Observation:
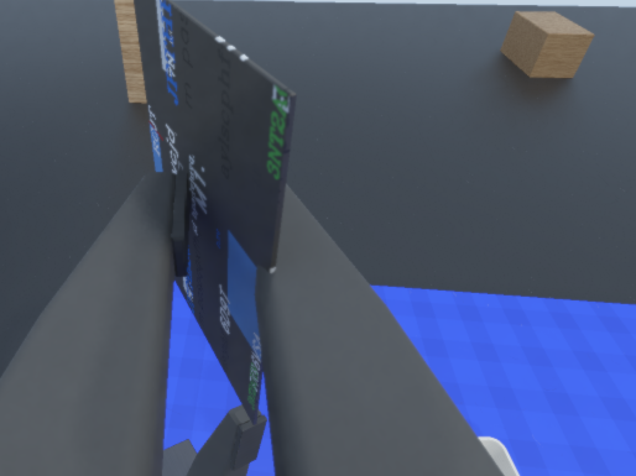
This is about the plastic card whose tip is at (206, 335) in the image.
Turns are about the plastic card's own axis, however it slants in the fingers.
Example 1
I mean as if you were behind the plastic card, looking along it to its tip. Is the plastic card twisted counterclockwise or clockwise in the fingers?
counterclockwise
